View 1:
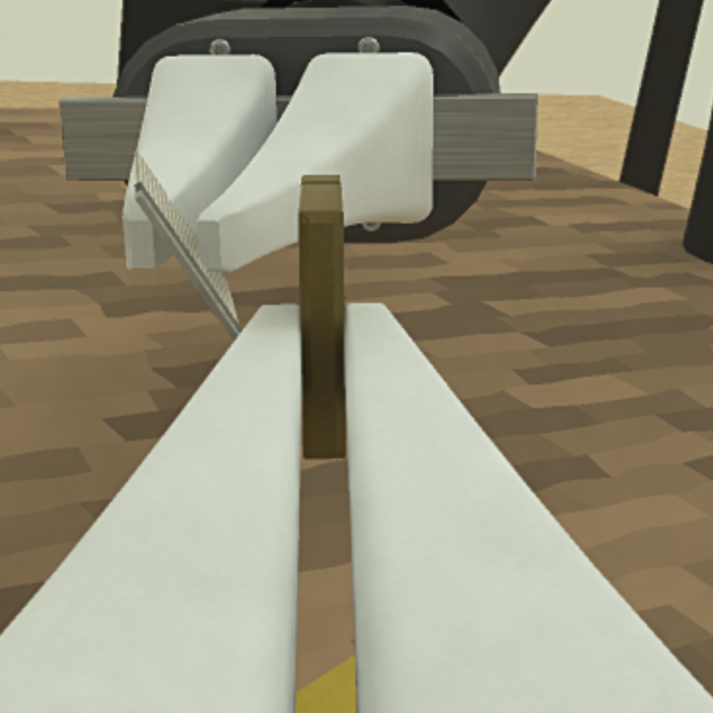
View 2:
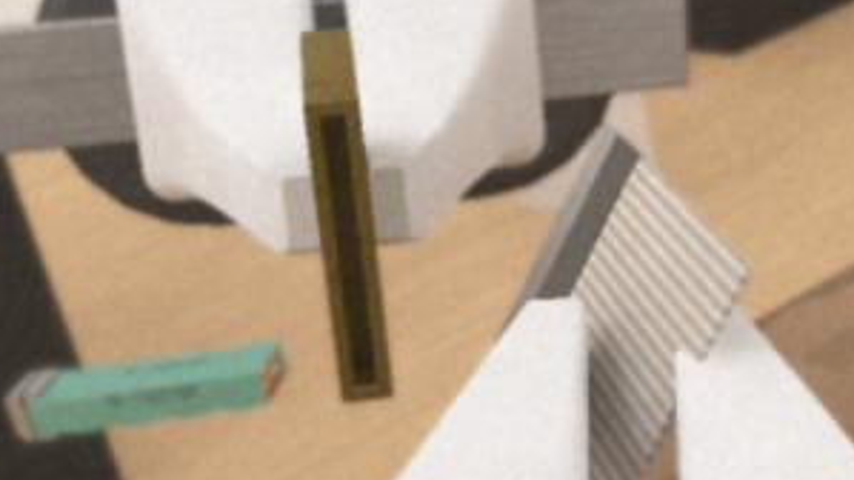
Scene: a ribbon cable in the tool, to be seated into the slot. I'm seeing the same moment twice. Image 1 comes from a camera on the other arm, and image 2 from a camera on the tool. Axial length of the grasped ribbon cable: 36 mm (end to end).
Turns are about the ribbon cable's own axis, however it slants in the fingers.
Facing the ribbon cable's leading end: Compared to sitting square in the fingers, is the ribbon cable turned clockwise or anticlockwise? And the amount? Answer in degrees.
30° anticlockwise

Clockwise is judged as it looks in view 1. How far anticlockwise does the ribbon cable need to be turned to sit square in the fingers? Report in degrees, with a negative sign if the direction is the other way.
-30

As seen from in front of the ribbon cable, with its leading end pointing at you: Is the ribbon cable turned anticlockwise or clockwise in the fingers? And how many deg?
30° anticlockwise

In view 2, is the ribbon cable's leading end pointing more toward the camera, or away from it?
Away
